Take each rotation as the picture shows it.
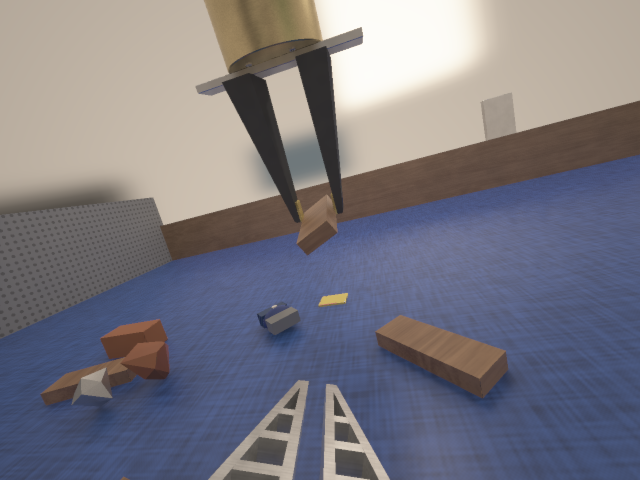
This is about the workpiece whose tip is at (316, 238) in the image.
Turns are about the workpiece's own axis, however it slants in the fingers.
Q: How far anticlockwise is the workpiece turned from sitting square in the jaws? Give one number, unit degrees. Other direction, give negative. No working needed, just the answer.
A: +25

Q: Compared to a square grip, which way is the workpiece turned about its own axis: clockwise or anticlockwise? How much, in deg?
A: 25° anticlockwise

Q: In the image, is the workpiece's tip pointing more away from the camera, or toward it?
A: toward
